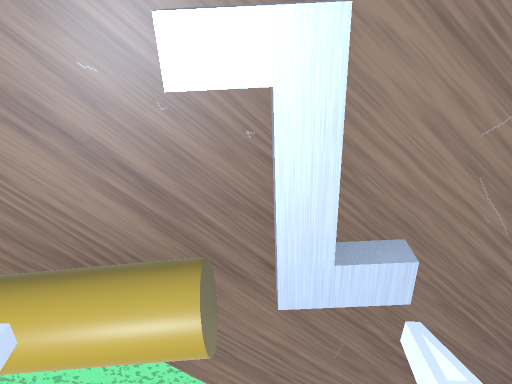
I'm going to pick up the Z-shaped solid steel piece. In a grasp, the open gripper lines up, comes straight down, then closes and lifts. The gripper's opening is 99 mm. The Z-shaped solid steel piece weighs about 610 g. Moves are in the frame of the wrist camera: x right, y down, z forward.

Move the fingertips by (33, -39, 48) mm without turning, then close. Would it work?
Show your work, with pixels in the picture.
Open fingertips: (181, 184) and (439, 184)
Their height above the table: 13 mm
Way in: clear.
The fingers overlap it by 3 mm from their tips.
Width at the pads: 23 mm
Once gripped, the pads press on it head-on.
Weight: about 610 g
Center of mass: (304, 178), 1 mm horizontally from the middle of where it's gripped
The pads can hold that.
Answer: Yes.

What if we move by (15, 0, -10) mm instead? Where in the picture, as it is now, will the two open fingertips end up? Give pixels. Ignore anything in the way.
(53, 349) and (484, 346)

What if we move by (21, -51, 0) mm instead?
(99, 129) and (484, 131)

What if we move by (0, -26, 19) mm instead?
(54, 223) and (378, 223)

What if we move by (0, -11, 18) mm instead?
(53, 272) and (379, 271)

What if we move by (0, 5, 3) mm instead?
(20, 348) and (398, 346)
